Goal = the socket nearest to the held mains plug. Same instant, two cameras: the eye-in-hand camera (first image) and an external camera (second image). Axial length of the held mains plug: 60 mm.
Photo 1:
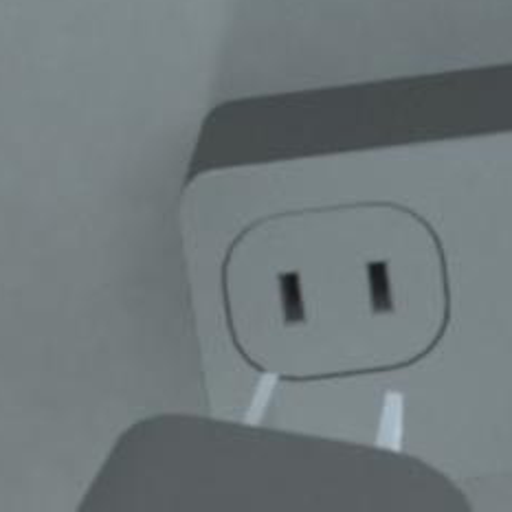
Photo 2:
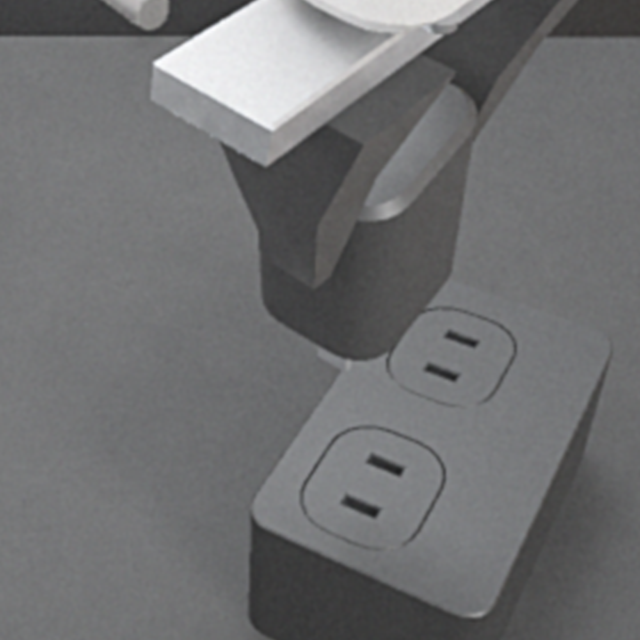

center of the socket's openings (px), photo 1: (335, 292)
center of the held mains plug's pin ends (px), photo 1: (332, 407)
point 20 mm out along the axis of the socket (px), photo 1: (342, 368)
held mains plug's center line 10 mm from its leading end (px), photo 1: (311, 477)
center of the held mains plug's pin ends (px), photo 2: (353, 339)
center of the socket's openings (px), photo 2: (373, 485)
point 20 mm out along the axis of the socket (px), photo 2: (381, 419)
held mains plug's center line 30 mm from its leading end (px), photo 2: (358, 244)
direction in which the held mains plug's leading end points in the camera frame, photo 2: [0.09, 0.59, 0.80]
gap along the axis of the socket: 39 mm
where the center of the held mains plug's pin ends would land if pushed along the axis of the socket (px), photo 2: (340, 475)
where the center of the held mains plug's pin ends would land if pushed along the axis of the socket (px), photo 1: (321, 247)
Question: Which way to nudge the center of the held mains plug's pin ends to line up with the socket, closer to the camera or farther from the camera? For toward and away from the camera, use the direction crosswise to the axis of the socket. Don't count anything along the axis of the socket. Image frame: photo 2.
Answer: closer
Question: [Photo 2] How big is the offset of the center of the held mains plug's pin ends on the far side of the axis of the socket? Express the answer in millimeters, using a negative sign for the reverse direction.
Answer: 1
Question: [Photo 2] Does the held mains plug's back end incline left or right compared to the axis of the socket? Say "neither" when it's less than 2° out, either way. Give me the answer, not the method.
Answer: neither
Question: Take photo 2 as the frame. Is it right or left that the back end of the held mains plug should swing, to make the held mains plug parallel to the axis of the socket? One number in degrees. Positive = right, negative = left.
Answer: 1
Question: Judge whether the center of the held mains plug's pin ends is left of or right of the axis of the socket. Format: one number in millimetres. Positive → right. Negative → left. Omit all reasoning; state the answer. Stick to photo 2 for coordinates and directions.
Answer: -7
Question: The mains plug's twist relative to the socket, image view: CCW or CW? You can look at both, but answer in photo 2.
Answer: CW
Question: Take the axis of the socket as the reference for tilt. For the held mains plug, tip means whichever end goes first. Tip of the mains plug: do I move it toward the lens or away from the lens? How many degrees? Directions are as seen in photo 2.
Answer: Toward the lens, 14°
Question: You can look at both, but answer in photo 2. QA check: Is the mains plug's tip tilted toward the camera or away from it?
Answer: The tip is tilted 14° away from the camera.
